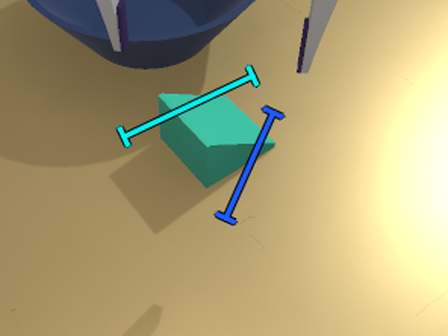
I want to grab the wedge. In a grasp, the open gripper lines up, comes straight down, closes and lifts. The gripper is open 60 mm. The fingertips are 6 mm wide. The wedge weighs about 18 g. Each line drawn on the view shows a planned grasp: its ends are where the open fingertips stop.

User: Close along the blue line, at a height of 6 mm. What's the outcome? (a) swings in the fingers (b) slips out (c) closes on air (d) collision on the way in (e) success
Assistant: b
